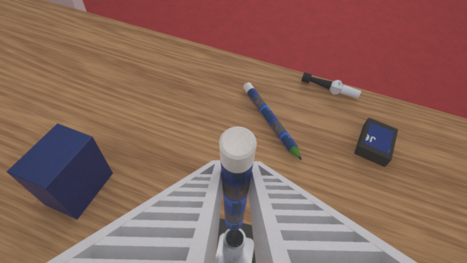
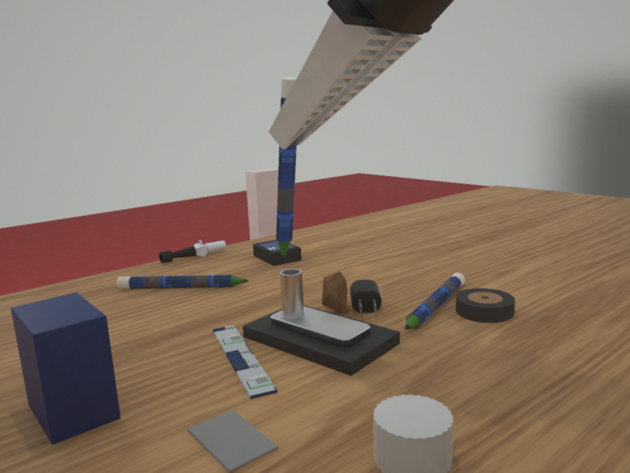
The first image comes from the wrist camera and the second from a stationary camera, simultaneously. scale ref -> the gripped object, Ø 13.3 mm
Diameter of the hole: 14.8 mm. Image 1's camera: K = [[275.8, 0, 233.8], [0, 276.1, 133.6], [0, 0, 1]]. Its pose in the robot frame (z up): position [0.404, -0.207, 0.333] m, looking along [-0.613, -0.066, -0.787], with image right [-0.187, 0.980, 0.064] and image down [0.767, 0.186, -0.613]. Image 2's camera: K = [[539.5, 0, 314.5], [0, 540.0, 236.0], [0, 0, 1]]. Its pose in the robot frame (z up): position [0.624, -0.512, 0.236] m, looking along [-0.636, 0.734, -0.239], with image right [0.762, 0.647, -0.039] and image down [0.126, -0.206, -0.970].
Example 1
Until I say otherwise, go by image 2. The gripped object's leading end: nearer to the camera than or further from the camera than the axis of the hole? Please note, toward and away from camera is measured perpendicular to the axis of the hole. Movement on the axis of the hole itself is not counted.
further
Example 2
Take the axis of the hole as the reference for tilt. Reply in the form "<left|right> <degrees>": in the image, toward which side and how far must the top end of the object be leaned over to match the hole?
left 5
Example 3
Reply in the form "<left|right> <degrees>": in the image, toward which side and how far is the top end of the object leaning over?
right 5
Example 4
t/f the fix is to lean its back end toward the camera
false
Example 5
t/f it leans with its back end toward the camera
true
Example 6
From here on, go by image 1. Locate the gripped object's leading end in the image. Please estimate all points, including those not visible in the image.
(233, 226)
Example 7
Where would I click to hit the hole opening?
(234, 238)
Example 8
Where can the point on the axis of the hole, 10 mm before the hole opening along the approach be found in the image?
(235, 234)
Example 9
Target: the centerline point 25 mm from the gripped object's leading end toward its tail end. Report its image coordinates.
(234, 219)
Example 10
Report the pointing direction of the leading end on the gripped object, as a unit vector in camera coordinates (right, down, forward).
[-0.01, 0.50, 0.87]
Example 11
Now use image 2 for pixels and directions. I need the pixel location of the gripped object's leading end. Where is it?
(283, 259)
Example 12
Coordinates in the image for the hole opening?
(290, 272)
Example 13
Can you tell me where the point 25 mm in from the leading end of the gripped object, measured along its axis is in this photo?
(284, 230)
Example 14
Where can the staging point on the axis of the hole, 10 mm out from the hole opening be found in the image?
(290, 260)
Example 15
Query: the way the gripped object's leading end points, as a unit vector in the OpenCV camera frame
[-0.06, 0.94, 0.35]
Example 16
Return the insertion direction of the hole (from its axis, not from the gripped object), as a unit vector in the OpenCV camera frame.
[0.04, 0.97, 0.24]
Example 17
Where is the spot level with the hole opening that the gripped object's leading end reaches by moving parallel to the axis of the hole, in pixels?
(284, 271)
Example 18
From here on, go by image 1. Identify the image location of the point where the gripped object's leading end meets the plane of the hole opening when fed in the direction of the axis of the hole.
(232, 230)
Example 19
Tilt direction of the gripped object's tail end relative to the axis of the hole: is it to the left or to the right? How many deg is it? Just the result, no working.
1° left
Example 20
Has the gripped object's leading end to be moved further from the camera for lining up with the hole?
no
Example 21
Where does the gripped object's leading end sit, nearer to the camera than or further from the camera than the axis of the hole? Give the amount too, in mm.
5.4 mm further
